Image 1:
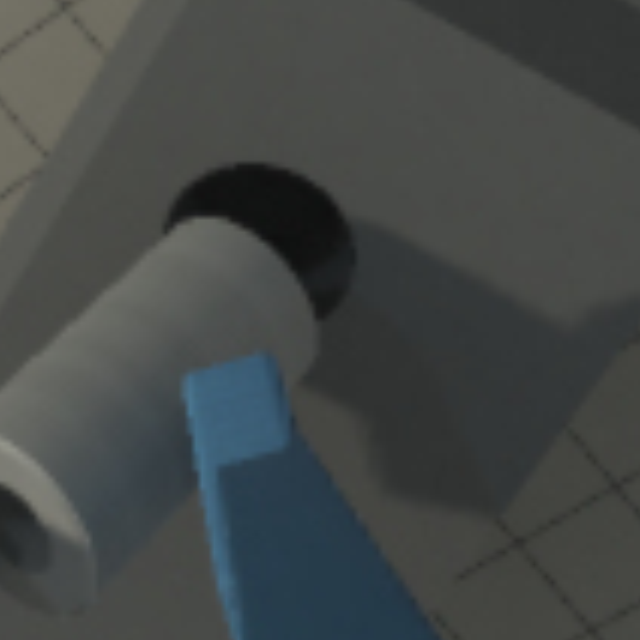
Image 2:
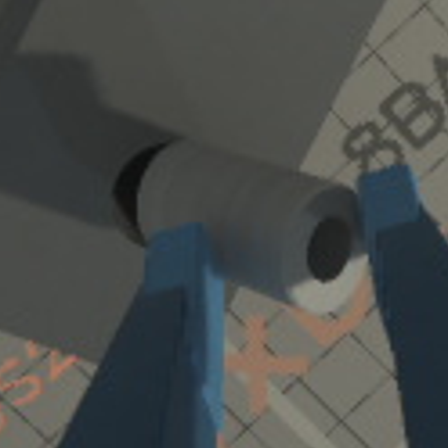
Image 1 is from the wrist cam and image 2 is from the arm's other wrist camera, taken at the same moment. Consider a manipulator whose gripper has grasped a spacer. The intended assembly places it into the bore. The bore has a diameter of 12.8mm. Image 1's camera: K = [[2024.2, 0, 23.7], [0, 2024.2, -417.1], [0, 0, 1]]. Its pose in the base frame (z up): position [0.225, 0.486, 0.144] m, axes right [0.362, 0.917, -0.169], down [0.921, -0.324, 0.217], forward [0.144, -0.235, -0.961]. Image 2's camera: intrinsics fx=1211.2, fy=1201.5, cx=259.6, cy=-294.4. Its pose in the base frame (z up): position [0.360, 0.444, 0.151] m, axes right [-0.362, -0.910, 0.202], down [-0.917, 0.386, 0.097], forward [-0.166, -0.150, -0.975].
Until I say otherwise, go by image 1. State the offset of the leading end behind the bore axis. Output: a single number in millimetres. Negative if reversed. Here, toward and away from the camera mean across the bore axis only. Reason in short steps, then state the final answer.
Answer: Image 1: leading end at (238, 299), bore at (257, 251)
Image 2: leading end at (181, 196), bore at (168, 196)
Let g be the gap along the axis, d the offset away from image 1's camera, and s the offset to the right in image 1
s ≈ -0.8 mm
In image 1 it looks 3.1 mm out along the axis: 0.51 g + 0.86 d = 3.1
In image 2 it looks 0.4 mm out along the axis: 0.48 g - 0.84 d - 0.26 s = 0.4
Solving: g = 3.3 mm, d = 1.7 mm
Answer: +1.7

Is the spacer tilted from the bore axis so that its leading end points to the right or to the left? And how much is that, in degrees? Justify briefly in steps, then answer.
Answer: Leading end at (238, 299)
20 mm back along its center line: (43, 495)
If it were straight, that would be at (214, 501)
The difference has a component of 173.8 px to the left
At about 17.75 px/mm, that's 173.8 / 17.75 = 9.8 mm
Its back end leans asin(9.8 / 20) = 29° that way, so its leading end points to the right
Answer: 29 degrees right

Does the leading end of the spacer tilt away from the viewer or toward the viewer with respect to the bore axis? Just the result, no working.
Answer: Toward
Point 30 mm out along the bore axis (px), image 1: (223, 560)
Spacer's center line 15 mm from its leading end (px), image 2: (273, 229)
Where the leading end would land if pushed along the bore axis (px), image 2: (177, 182)
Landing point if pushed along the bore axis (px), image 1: (242, 272)

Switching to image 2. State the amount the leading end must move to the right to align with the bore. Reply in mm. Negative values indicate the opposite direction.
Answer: -1.3

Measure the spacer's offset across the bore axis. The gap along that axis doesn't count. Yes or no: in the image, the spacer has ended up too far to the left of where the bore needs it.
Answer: No

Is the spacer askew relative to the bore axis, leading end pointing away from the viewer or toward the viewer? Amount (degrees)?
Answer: 2 degrees away
